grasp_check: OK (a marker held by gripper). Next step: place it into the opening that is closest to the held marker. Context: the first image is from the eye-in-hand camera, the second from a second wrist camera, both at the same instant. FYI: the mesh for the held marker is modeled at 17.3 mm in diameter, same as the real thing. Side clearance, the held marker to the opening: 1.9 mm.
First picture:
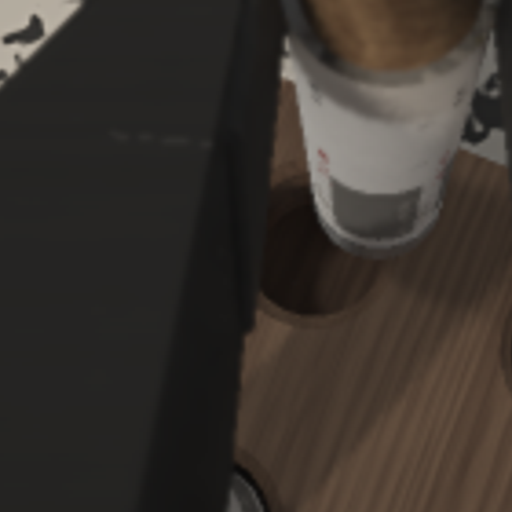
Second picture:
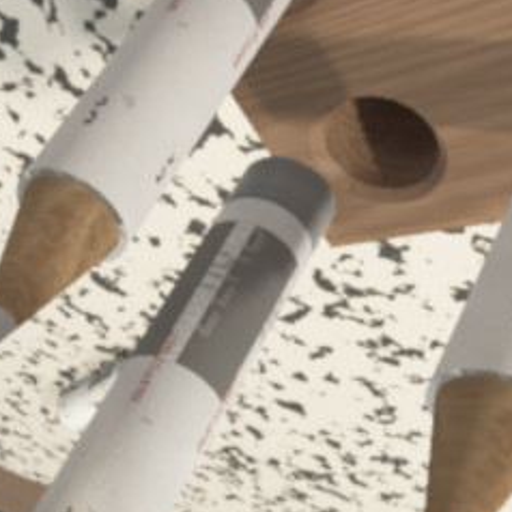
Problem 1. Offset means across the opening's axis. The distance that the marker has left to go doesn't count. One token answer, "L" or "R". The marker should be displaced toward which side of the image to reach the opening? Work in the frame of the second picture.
R
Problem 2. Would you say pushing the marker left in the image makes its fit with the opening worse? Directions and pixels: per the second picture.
Yes
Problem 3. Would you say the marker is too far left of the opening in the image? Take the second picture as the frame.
Yes
